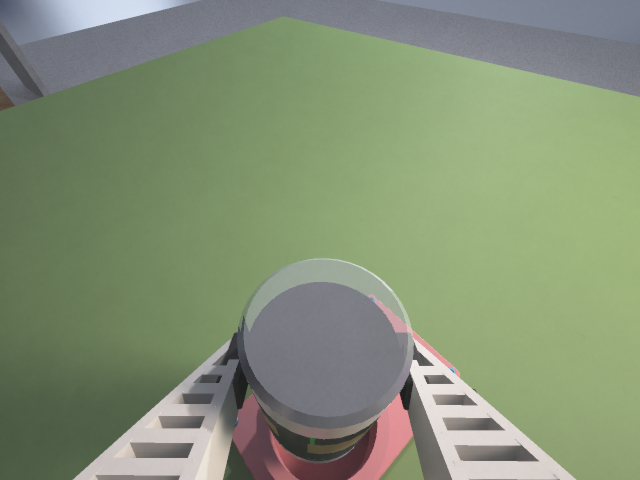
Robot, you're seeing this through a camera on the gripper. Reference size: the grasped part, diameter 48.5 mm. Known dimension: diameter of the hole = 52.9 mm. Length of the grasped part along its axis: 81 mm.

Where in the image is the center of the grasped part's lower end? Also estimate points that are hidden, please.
(317, 400)

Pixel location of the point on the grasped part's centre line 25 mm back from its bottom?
(319, 384)

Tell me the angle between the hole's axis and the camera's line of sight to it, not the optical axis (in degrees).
10 deg

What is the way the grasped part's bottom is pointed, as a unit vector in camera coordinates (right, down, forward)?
[-0.02, 0.67, 0.75]

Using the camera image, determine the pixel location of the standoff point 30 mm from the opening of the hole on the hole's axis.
(323, 401)

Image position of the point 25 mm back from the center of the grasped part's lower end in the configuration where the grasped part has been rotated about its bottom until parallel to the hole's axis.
(317, 386)

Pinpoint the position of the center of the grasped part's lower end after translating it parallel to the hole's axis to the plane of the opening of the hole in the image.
(317, 404)

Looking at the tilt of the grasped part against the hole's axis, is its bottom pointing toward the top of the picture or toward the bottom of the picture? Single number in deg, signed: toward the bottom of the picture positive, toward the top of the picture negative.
1

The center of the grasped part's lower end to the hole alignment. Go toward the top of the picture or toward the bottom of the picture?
Down

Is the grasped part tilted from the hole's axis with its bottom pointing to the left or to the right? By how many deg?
Left, 2 deg
